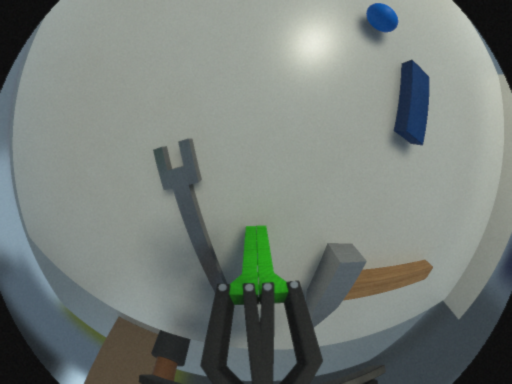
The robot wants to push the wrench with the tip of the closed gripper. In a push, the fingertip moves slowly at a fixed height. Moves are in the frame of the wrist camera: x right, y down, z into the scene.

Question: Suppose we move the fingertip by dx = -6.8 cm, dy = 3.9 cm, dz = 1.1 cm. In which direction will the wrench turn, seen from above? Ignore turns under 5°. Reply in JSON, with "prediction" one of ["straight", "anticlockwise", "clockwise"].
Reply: {"prediction": "clockwise"}
